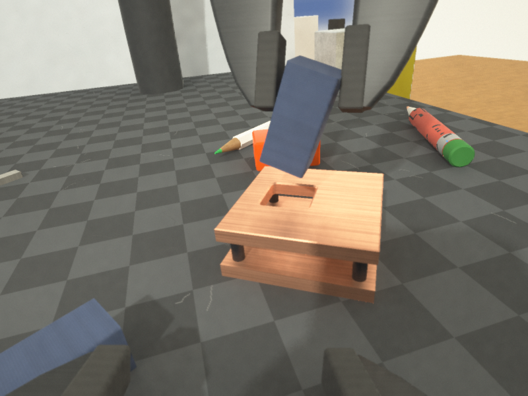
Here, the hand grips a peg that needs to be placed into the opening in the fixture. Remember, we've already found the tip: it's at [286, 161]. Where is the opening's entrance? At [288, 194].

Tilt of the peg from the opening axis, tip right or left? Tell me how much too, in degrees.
18.6 degrees left
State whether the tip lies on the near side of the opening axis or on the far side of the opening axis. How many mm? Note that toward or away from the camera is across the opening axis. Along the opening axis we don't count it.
0.3 mm to the near side
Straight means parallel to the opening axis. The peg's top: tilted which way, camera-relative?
Toward the camera.
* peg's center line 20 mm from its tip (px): [302, 113]
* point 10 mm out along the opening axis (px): [287, 172]
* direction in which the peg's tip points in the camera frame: [-0.25, 0.80, 0.54]
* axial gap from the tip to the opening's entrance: 14.9 mm
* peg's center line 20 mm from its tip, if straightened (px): [284, 110]
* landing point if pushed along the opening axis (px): [288, 194]
